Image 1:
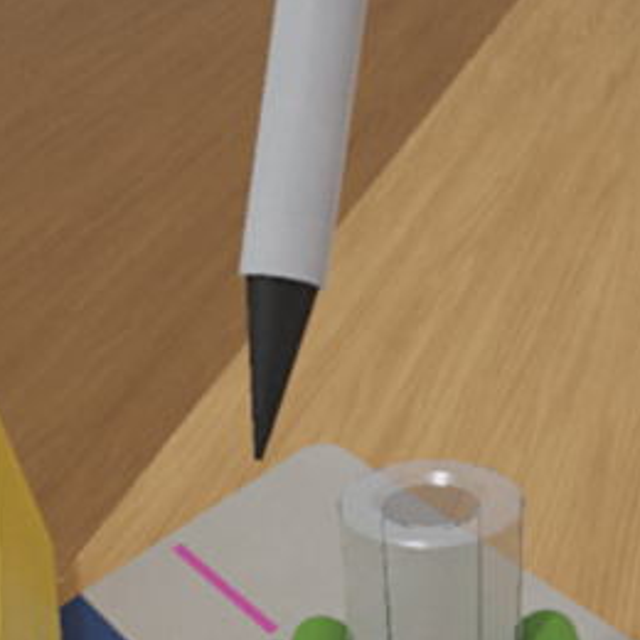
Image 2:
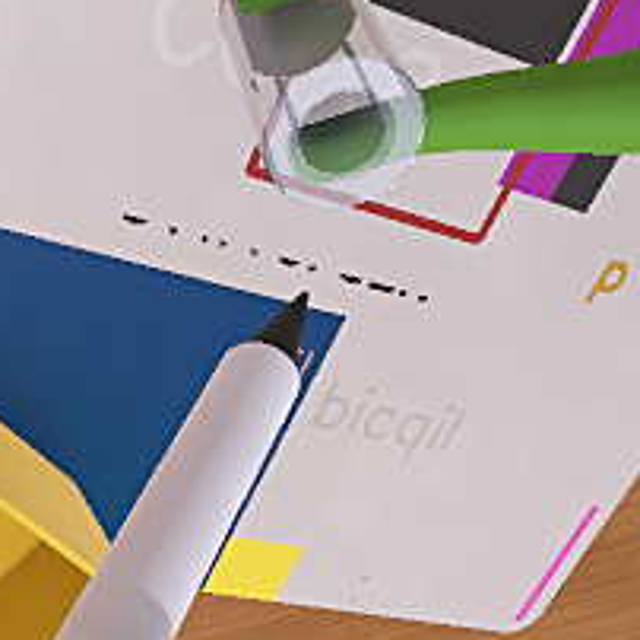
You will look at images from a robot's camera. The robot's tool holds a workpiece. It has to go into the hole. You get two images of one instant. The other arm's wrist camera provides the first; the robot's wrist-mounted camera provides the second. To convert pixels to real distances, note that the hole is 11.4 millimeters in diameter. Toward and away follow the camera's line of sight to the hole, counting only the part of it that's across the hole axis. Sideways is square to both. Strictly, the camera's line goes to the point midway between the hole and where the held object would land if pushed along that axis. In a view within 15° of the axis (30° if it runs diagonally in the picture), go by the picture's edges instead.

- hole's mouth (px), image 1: (430, 497)
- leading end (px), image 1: (258, 460)
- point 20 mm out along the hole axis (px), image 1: (426, 329)
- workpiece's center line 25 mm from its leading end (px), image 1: (286, 260)
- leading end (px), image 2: (305, 294)
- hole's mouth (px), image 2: (343, 137)
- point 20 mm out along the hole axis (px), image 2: (375, 213)
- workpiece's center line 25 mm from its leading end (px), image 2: (253, 388)
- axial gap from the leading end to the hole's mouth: 0.04 cm
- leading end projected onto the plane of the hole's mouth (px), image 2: (305, 292)
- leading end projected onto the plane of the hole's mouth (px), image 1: (258, 463)
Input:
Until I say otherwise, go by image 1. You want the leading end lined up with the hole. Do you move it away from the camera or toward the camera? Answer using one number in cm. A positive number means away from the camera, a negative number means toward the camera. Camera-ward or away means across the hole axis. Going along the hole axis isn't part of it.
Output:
-1.27
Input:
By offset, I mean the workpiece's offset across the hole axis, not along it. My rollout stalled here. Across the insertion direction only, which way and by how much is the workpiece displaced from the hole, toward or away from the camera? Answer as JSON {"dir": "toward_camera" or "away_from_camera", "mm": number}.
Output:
{"dir": "away_from_camera", "mm": 12.7}
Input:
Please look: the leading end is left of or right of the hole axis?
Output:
left
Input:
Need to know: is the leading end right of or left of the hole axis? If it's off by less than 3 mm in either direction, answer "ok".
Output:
left
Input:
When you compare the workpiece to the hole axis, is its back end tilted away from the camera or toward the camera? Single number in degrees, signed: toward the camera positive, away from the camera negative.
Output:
-23
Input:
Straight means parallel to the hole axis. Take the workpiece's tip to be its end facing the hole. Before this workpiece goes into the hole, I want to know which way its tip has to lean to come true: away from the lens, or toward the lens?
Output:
Away from the lens
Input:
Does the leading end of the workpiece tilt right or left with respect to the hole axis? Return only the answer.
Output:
left
